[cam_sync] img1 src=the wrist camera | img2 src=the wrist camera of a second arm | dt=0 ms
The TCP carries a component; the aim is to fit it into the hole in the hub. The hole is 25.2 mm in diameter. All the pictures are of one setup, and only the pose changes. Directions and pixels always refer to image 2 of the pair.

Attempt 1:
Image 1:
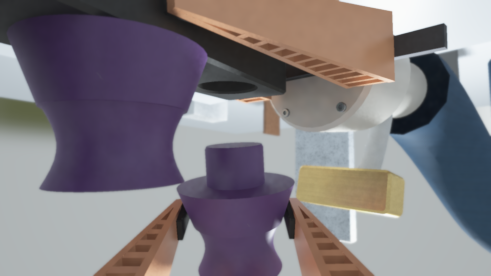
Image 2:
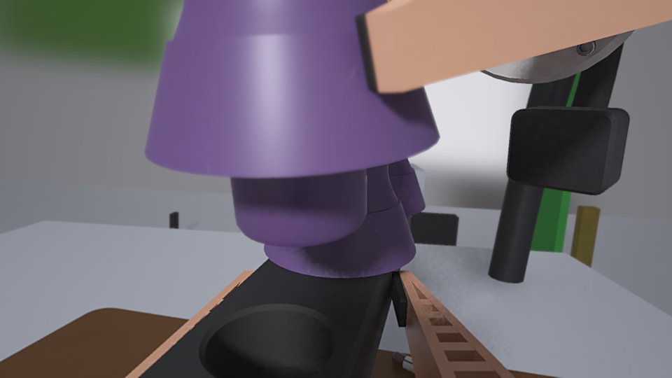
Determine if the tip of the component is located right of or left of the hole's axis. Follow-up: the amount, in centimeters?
right, 0.64 cm
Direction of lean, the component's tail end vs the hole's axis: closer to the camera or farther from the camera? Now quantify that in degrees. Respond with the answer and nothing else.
closer, 6 deg

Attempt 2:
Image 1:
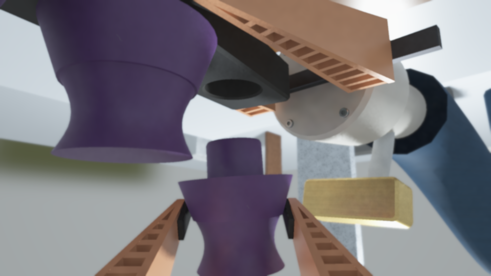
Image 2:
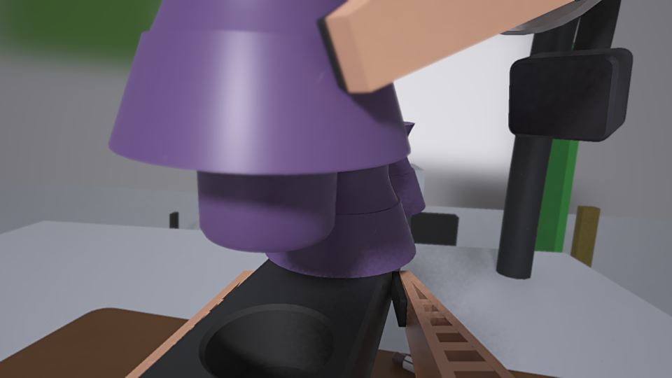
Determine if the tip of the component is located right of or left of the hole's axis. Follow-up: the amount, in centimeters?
right, 0.02 cm
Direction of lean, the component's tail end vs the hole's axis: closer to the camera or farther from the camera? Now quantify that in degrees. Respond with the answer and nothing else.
closer, 3 deg

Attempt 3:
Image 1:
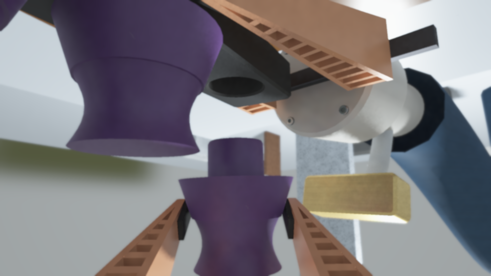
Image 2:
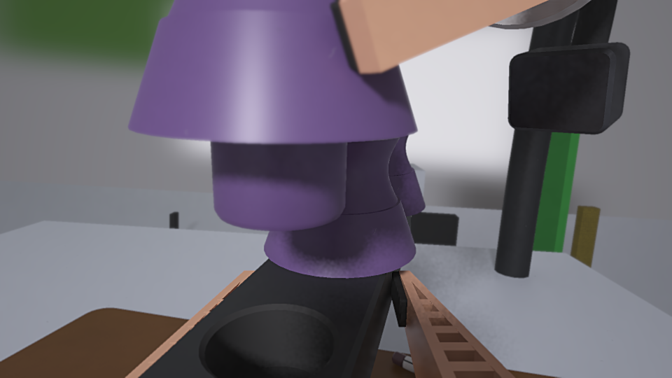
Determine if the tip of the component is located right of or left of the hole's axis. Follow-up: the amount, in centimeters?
right, 0.25 cm
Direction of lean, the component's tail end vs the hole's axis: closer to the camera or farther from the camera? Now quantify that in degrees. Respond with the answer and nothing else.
closer, 1 deg

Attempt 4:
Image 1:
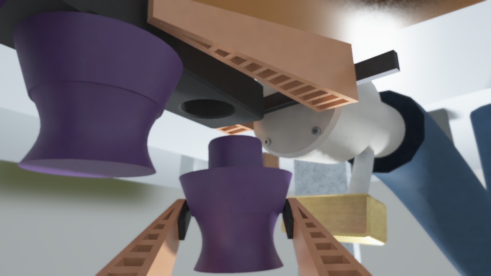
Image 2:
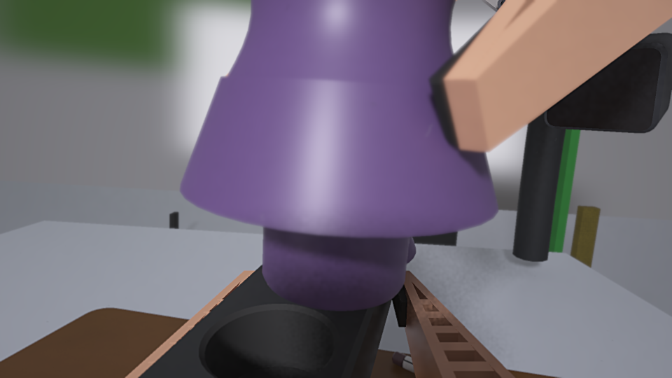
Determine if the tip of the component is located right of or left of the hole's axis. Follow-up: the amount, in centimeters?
right, 1.15 cm
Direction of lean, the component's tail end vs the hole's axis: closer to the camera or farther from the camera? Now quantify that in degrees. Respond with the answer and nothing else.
0 deg
